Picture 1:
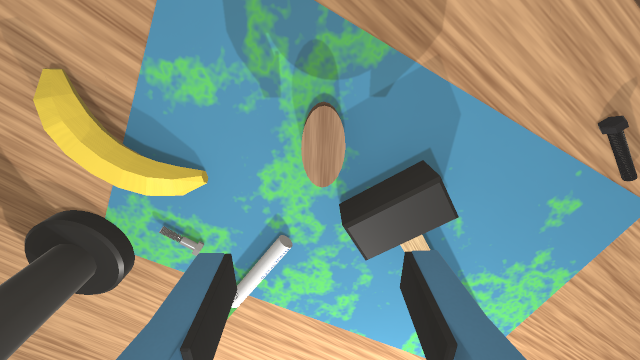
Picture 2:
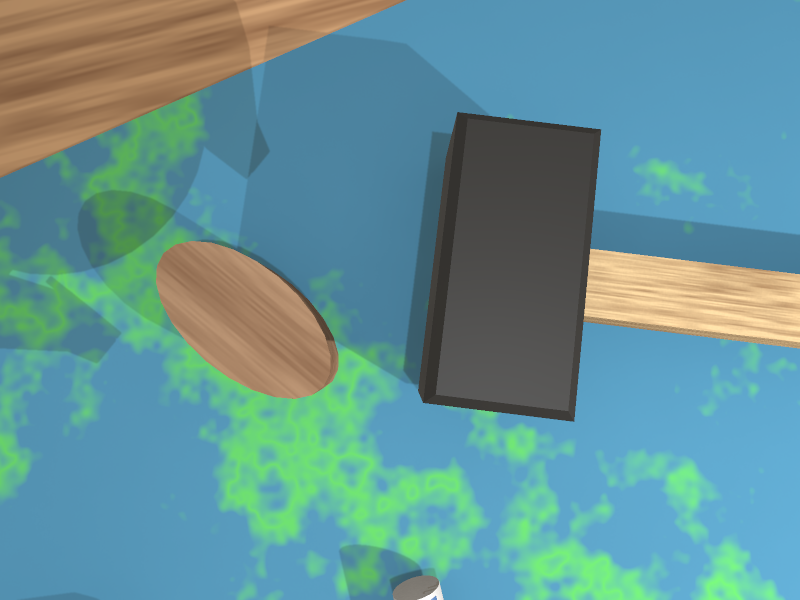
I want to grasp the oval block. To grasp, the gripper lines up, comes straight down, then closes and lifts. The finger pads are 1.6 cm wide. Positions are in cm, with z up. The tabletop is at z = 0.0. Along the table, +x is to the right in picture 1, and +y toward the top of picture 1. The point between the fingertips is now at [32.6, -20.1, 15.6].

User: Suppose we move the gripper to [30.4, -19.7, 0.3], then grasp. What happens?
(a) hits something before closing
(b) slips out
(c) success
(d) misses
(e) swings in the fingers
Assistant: a
